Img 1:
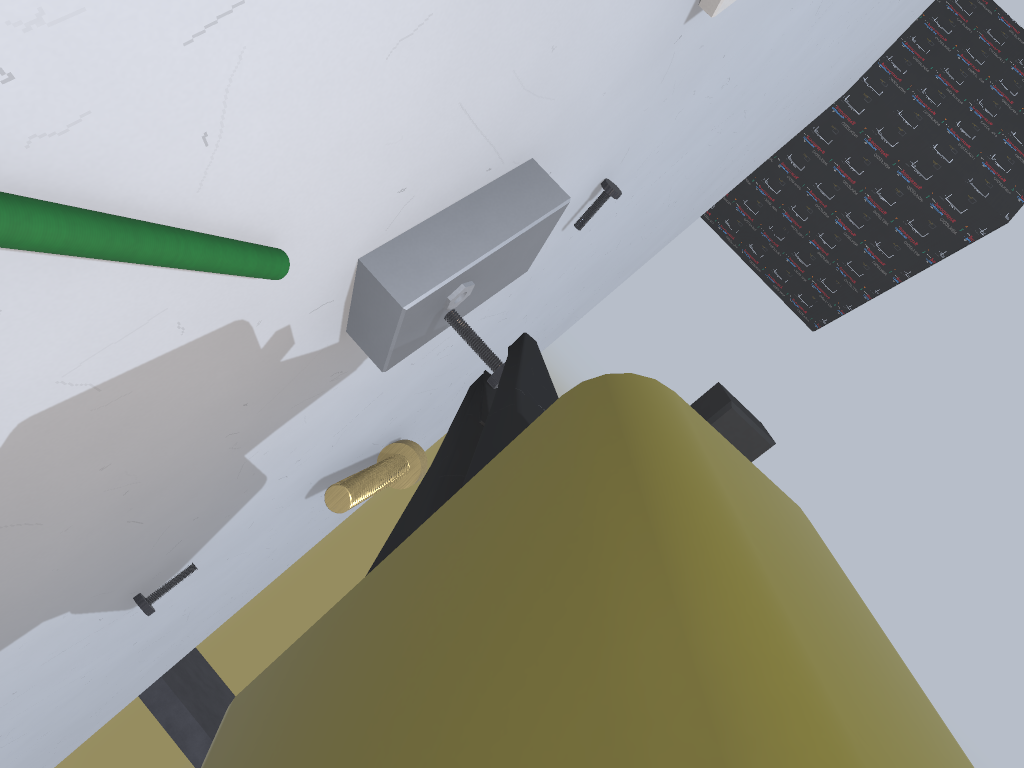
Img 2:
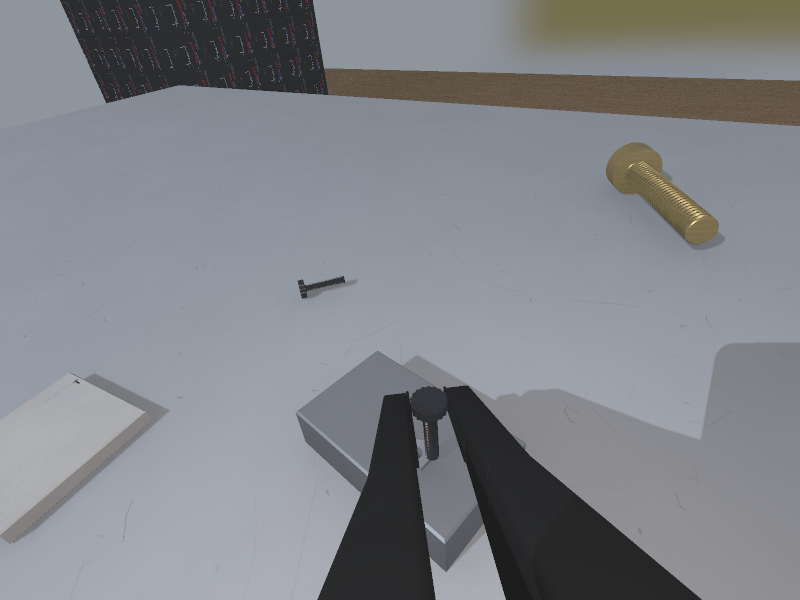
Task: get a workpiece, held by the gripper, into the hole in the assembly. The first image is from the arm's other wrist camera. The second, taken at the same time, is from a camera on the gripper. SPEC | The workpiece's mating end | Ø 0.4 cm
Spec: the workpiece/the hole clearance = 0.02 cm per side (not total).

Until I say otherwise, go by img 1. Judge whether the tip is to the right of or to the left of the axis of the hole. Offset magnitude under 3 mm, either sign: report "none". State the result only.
Left

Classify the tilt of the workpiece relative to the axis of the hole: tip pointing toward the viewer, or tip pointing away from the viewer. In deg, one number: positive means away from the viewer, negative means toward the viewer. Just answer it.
0.0

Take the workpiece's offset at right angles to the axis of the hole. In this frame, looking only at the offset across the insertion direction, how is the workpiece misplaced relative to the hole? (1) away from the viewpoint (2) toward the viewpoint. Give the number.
2

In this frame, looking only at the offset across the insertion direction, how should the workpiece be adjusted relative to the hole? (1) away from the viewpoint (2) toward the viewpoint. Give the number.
1
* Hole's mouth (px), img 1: (460, 297)
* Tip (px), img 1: (449, 313)
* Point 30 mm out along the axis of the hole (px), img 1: (535, 378)
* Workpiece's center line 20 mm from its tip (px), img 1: (498, 368)
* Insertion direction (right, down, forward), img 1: [-0.67, -0.74, 0.09]
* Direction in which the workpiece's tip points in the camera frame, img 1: [-0.67, -0.74, 0.09]
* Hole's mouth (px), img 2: (415, 452)
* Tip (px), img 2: (432, 454)
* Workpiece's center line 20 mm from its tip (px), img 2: (429, 409)
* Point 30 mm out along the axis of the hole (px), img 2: (407, 381)
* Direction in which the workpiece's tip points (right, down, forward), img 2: [0.08, 0.80, 0.59]
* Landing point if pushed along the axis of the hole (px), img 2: (432, 457)
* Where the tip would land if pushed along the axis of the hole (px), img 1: (446, 310)

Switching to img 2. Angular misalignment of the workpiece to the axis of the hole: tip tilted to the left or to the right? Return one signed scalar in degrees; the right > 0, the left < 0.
0.0
